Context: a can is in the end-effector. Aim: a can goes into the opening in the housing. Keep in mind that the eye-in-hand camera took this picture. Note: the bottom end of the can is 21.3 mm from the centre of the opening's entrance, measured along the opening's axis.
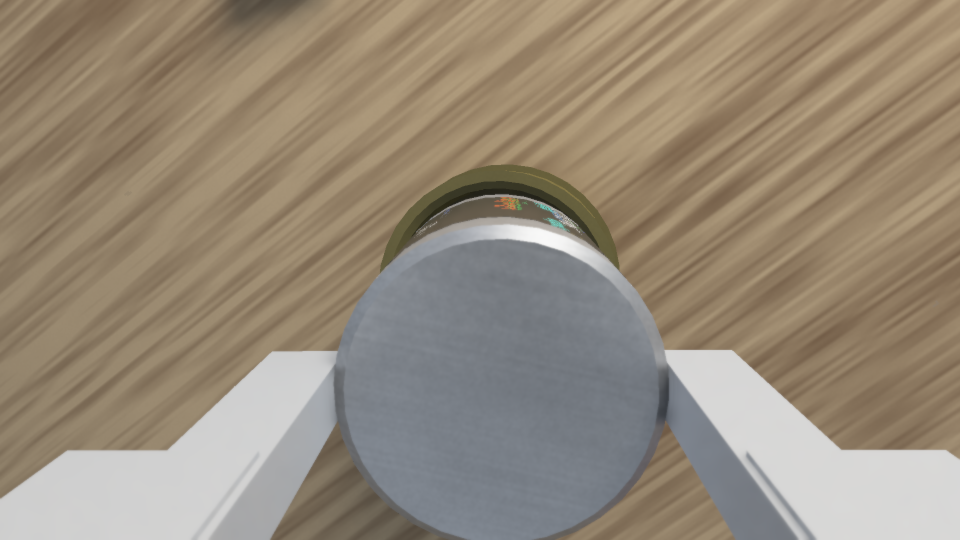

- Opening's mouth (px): [497, 292]
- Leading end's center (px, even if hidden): [500, 303]
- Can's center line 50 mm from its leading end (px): [500, 355]
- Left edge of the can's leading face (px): [398, 303]
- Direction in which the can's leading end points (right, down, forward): [0.02, -0.16, 0.99]
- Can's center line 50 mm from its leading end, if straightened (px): [479, 344]
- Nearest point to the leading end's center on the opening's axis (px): [490, 304]
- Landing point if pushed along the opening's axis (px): [506, 291]

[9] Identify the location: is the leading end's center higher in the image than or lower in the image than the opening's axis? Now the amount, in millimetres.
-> 0 mm

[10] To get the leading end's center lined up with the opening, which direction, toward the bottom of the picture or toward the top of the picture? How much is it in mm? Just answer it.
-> 0 mm

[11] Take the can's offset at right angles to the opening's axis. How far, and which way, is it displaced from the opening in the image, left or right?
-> 3 mm right

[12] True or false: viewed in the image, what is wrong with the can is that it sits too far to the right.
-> True

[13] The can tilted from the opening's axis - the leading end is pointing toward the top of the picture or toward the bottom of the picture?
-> Up

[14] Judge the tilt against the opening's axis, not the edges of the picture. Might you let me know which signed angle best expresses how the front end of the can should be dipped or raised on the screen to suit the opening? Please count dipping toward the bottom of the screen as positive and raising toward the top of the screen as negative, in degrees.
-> +3°
